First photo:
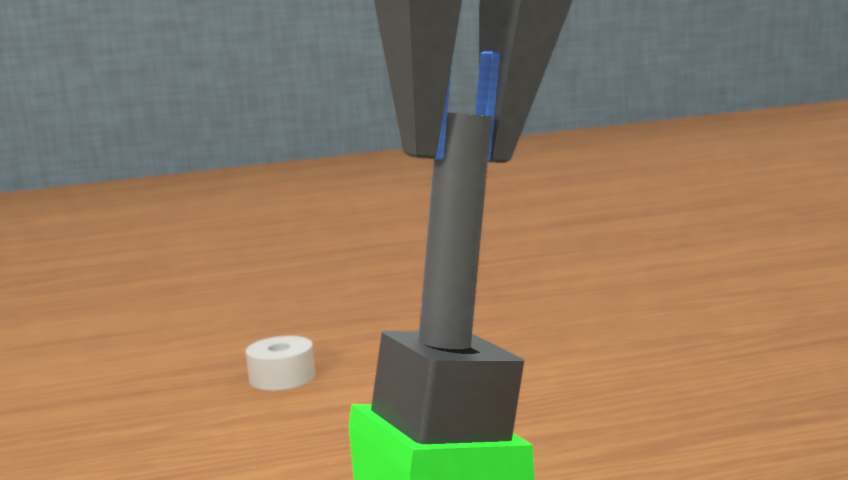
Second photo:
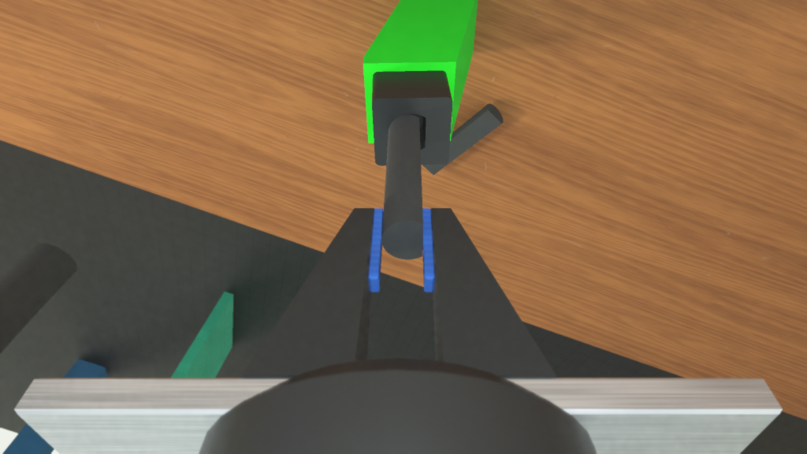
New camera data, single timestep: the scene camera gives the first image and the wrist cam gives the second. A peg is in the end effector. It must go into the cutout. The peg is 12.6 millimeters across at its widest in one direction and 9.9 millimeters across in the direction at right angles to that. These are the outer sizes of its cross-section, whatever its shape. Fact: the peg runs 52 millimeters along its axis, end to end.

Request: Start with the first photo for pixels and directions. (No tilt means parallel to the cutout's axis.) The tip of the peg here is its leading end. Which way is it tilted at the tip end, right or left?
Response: right
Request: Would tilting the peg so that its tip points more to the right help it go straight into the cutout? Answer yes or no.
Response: no
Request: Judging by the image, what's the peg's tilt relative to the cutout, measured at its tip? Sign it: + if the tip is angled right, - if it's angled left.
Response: 3.3°
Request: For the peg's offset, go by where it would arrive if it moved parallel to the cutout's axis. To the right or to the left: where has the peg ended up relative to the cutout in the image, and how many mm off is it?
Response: To the left, 1.5 mm
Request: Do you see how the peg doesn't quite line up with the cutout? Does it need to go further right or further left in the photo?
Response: It needs to go further right.
